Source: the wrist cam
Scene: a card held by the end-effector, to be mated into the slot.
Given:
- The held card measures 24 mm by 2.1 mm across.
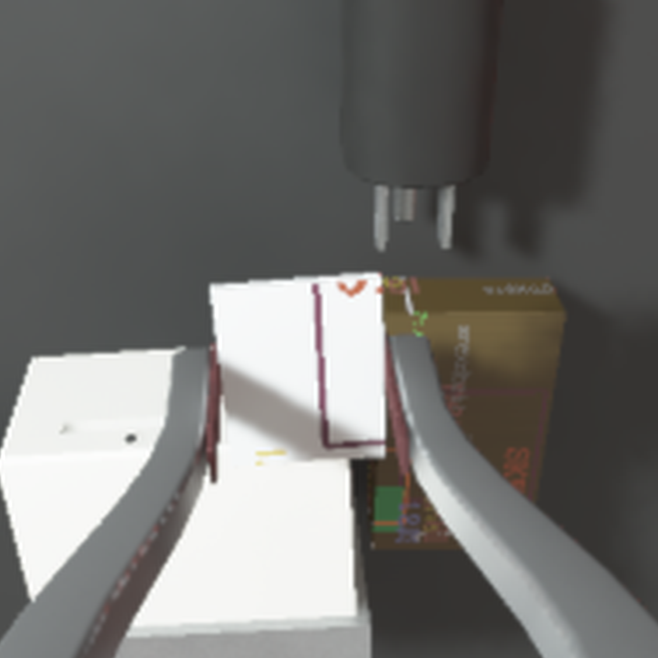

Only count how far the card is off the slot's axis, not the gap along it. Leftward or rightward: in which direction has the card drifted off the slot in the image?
Rightward

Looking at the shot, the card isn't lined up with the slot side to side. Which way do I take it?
Left

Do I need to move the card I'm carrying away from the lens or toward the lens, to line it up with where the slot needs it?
I need to move it away from the lens.

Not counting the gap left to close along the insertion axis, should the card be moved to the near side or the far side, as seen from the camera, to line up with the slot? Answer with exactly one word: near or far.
far

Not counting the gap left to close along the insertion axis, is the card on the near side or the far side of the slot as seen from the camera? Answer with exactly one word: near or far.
near
